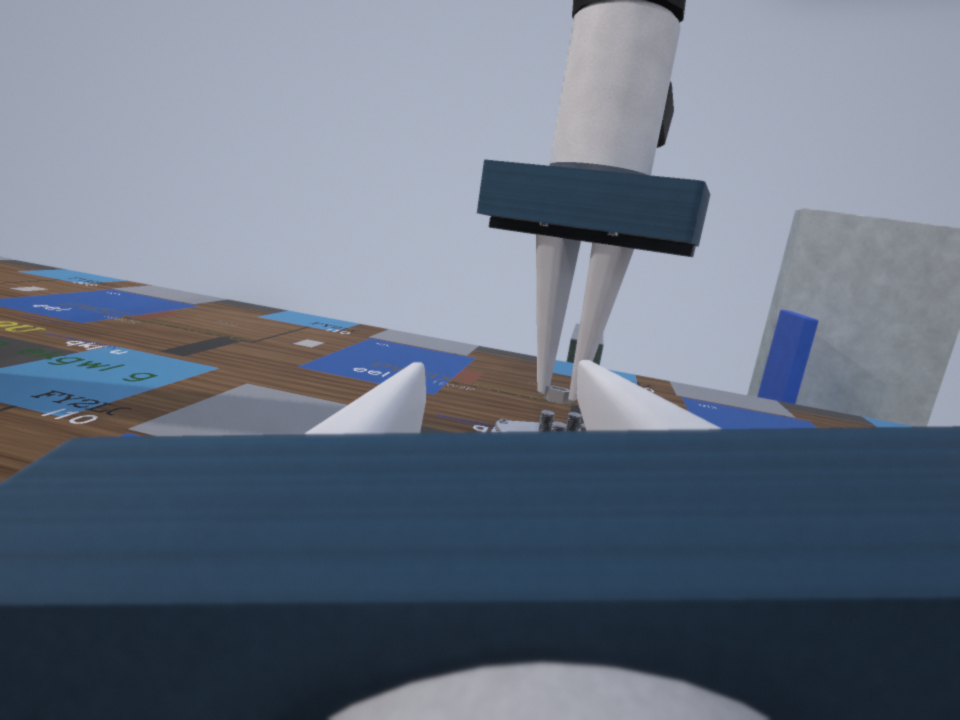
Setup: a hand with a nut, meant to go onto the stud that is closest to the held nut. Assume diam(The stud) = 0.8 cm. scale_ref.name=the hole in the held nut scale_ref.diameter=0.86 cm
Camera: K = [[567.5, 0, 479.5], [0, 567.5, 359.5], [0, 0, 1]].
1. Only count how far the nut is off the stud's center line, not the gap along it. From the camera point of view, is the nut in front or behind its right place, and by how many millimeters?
Behind, 4 mm
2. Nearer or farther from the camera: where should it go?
nearer
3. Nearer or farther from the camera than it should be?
farther
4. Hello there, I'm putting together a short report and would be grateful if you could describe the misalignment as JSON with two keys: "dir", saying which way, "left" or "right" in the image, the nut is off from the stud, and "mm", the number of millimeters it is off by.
{"dir": "left", "mm": 4}
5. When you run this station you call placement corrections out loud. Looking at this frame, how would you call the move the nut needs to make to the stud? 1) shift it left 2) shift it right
2
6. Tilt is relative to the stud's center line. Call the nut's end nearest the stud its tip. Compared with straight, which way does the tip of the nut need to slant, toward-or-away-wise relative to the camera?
Away from the camera
